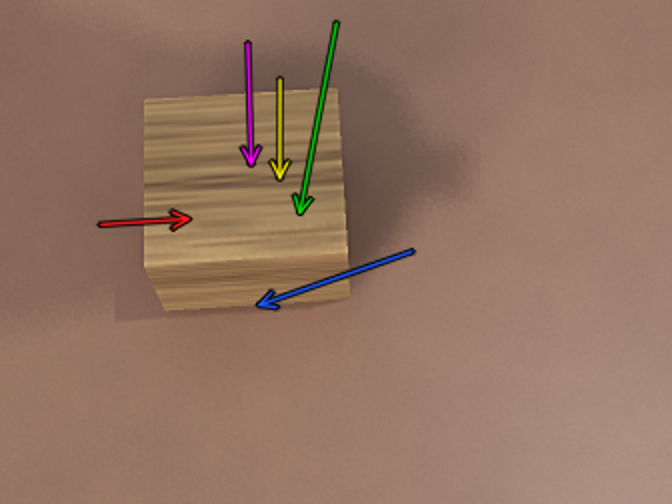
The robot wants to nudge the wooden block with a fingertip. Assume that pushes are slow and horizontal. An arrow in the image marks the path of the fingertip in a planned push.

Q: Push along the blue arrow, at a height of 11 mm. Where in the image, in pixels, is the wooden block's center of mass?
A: (249, 201)

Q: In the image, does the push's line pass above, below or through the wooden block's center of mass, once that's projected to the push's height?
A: Below it

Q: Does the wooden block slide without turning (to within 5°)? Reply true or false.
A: false
